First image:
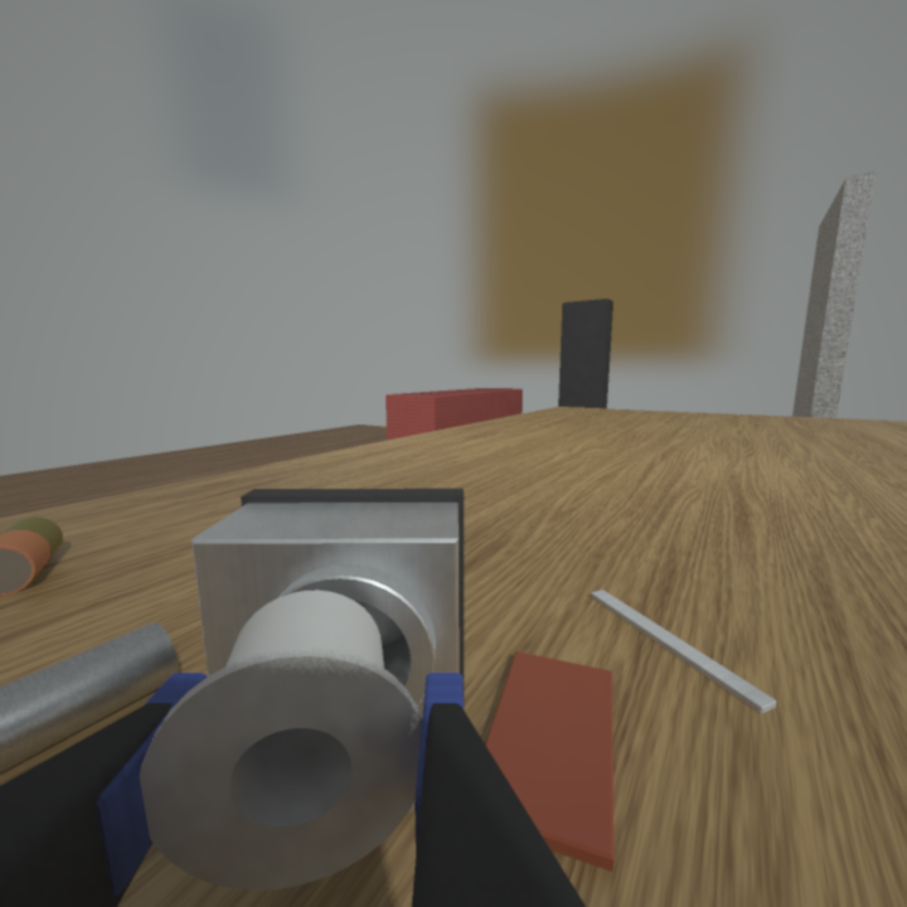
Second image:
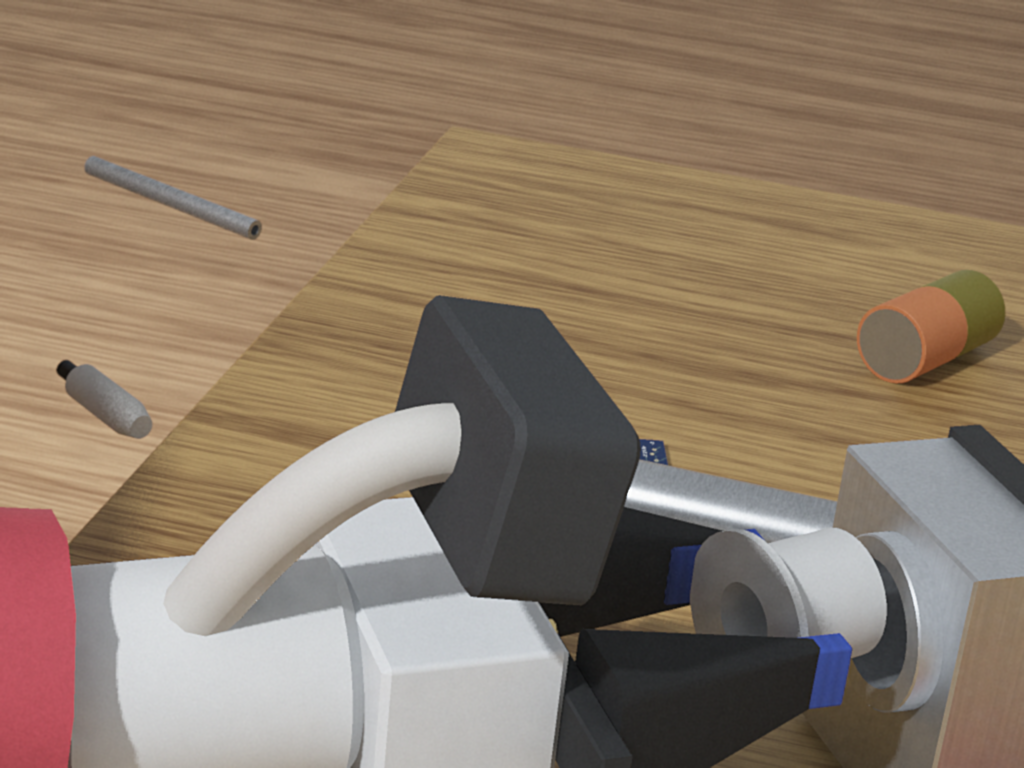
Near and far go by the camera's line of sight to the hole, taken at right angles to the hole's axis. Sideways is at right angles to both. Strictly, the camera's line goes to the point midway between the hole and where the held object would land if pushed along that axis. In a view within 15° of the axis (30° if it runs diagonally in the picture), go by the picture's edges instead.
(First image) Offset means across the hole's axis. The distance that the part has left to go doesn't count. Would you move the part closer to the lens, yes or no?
No
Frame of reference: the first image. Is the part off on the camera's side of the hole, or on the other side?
the camera's side
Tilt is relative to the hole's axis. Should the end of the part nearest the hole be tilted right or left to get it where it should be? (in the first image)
right
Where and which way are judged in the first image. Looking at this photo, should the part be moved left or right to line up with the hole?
It should be moved right.
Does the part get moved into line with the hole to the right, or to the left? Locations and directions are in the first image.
right
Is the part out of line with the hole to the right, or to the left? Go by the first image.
left
